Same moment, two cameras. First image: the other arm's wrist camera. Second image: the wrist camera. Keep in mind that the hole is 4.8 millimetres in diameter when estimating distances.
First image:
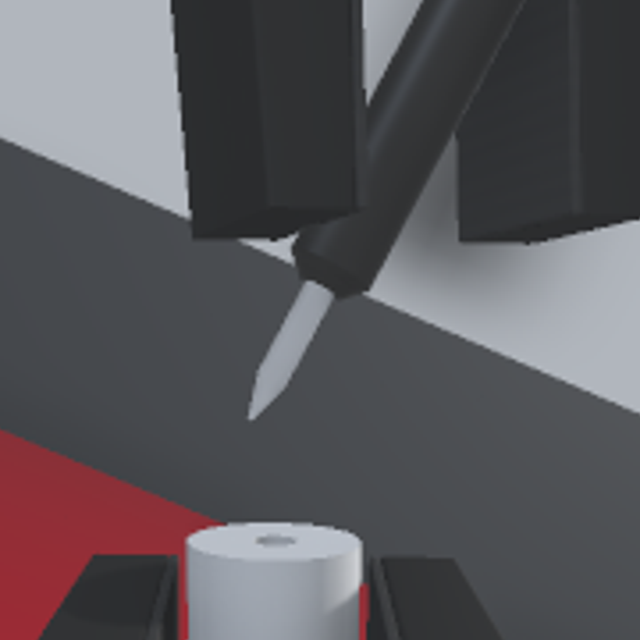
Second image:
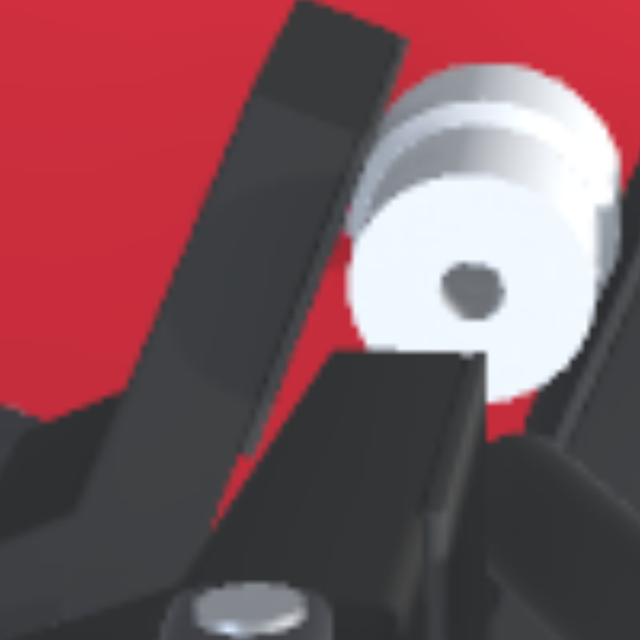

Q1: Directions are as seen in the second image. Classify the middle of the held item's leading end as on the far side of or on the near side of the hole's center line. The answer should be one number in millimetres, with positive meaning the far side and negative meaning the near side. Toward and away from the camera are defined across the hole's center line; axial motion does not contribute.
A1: 3.5

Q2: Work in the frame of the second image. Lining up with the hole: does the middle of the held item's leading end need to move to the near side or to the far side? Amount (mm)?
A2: 3.5 mm to the near side

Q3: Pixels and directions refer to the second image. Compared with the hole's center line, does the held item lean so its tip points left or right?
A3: left

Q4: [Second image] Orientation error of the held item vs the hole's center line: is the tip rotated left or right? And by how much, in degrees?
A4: 28.9° left
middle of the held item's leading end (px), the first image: [249, 420]
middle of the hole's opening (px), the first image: [274, 540]
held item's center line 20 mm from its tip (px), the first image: [344, 242]
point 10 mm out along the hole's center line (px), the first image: [275, 445]
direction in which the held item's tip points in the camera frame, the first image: [-0.47, 0.88, 0.02]
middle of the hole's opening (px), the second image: [472, 291]
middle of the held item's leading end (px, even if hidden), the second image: [403, 397]
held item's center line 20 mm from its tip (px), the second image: [532, 516]
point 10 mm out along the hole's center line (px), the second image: [461, 345]
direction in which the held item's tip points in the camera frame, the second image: [-0.50, -0.37, 0.78]
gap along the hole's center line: 13.1 mm
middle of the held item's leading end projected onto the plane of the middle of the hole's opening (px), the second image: [421, 323]
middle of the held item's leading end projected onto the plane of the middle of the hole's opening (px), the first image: [249, 548]

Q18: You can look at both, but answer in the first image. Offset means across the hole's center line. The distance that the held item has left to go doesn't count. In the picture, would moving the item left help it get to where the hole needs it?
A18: No

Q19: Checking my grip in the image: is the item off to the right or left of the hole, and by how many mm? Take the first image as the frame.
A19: Left, 2.6 mm
